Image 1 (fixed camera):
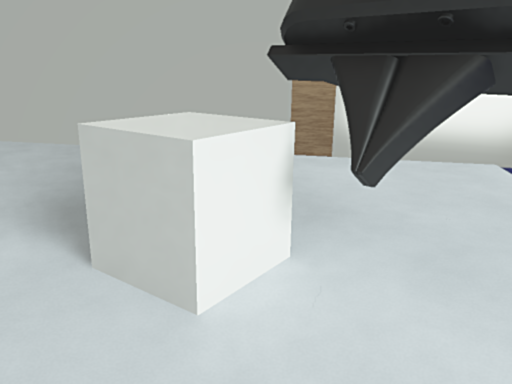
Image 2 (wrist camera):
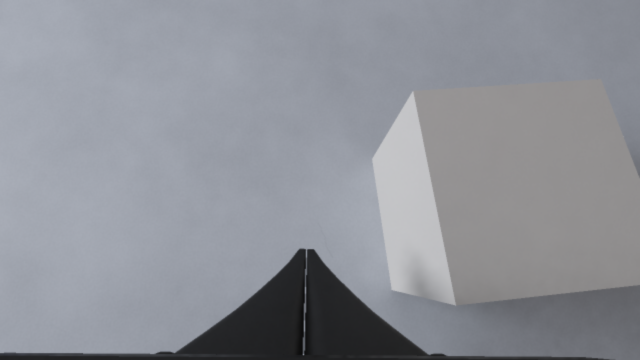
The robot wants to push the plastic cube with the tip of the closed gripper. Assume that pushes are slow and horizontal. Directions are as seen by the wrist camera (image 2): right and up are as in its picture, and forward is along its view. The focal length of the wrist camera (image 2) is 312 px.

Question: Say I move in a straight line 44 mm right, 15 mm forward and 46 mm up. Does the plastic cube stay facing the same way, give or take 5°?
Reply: No

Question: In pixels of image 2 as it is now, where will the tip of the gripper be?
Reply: [435, 122]

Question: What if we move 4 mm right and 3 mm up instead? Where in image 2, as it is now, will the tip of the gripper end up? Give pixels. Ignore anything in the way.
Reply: [318, 256]

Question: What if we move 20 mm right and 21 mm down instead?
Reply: [372, 337]

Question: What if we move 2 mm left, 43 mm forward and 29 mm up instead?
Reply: [305, 172]

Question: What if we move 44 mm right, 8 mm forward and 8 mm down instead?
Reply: [441, 284]
